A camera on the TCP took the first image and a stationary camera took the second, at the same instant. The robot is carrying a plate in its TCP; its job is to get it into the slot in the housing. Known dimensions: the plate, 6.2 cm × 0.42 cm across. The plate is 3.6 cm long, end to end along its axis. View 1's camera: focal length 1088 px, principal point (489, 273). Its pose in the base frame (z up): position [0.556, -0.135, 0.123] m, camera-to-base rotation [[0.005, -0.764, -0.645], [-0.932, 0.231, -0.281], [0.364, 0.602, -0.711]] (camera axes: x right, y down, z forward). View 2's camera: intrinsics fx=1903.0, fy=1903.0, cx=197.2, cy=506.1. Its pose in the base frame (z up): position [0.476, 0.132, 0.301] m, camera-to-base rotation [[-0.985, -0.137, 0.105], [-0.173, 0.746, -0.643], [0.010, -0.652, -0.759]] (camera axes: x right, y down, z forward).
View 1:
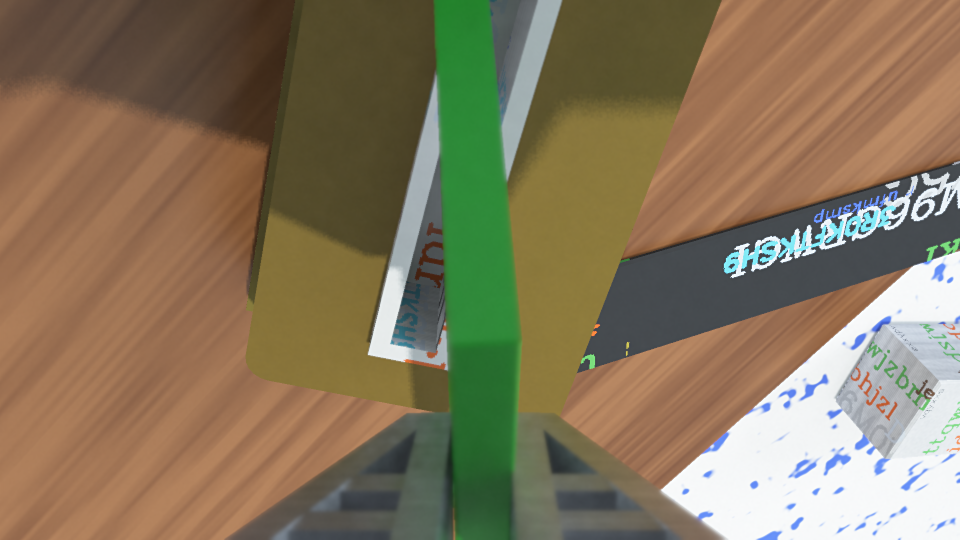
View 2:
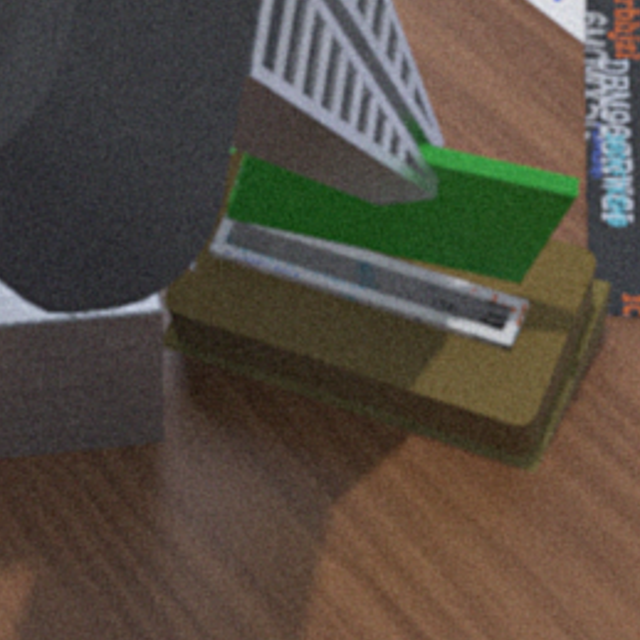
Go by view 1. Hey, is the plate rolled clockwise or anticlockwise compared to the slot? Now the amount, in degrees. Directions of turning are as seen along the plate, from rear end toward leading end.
Anticlockwise, 14 deg
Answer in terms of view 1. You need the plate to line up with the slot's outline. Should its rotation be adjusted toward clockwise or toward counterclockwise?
It should be adjusted toward clockwise.
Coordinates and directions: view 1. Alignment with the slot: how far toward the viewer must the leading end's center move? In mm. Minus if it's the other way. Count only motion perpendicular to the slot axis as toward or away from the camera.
3
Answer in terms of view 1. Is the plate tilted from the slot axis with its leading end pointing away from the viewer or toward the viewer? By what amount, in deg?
Toward, 17 deg
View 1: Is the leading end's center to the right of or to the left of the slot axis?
Left
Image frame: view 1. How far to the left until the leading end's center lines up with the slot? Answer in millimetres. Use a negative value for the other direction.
-1
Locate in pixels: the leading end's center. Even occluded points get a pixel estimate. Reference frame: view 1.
(463, 229)
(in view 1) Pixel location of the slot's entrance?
(472, 129)
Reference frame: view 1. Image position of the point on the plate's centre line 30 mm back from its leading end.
(479, 502)
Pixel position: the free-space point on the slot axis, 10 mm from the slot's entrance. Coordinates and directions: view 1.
(471, 174)
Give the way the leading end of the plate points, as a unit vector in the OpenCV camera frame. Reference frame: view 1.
[-0.06, -0.78, 0.62]
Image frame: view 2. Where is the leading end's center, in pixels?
(374, 243)
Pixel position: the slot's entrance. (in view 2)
(365, 274)
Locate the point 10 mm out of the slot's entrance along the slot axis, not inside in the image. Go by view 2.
(362, 252)
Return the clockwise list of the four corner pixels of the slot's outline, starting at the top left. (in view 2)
(234, 220), (513, 307), (503, 332), (223, 243)
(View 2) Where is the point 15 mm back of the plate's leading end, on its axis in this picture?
(392, 206)
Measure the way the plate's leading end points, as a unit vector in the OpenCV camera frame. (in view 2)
[-0.15, 0.36, 0.92]
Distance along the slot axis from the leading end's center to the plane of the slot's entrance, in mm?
16 mm
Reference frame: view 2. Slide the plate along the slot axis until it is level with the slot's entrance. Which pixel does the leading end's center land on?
(379, 279)
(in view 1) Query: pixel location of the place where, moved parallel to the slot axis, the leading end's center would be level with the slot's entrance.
(466, 154)
